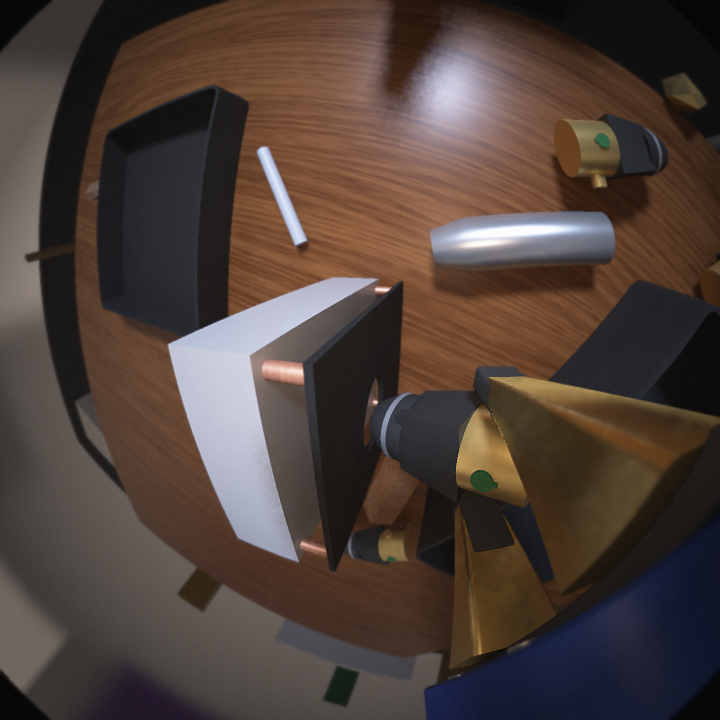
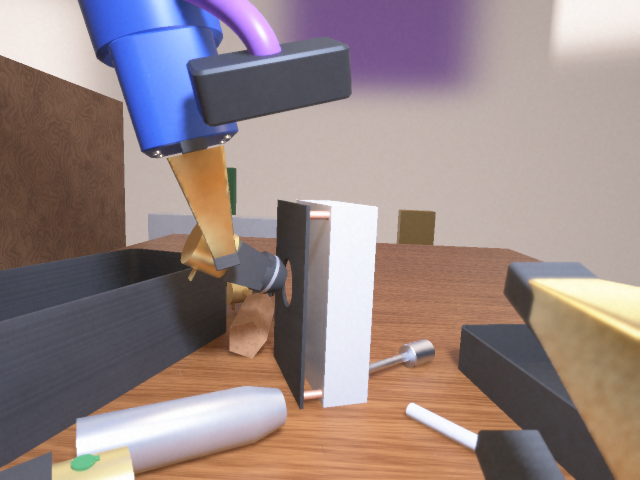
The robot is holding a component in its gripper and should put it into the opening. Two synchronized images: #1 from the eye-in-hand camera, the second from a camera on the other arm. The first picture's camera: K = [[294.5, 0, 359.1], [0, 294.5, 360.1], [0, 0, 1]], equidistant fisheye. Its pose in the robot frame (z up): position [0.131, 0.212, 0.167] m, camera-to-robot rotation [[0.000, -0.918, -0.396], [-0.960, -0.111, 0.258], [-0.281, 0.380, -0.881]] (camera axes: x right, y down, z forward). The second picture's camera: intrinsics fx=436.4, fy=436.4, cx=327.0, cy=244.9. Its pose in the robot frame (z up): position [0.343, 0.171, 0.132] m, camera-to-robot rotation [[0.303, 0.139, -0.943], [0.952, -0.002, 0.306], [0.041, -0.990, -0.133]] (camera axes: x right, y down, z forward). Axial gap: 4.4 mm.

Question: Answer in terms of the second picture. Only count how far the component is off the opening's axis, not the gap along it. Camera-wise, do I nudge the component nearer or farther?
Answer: nearer
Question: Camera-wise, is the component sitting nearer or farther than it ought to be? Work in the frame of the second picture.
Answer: farther
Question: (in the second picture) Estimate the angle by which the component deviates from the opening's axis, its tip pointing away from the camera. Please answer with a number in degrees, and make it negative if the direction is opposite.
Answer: 17
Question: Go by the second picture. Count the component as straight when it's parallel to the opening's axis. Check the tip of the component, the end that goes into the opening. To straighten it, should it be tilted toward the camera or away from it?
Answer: Toward the camera
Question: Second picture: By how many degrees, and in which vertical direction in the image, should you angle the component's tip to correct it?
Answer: 23° up
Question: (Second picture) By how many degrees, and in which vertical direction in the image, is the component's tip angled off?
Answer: 23° down
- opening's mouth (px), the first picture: (374, 413)
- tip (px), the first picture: (384, 420)
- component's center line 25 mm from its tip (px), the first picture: (437, 436)
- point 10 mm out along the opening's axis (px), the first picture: (398, 416)
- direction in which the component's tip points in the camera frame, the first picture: [-0.72, -0.11, 0.68]
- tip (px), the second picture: (279, 279)
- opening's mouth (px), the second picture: (286, 282)
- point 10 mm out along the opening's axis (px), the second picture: (271, 282)
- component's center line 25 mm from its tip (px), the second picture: (247, 265)
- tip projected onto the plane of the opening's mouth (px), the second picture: (286, 279)
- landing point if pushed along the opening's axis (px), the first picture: (373, 419)
